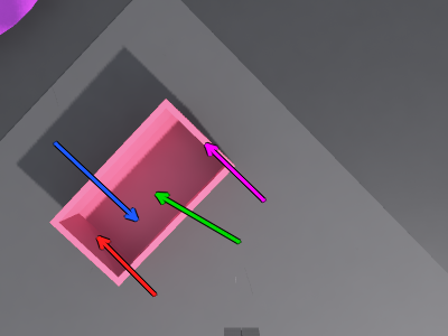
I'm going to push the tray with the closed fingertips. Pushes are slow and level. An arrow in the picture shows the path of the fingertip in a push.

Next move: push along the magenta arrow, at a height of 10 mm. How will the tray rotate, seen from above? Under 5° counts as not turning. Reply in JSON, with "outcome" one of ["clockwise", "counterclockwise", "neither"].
{"outcome": "counterclockwise"}
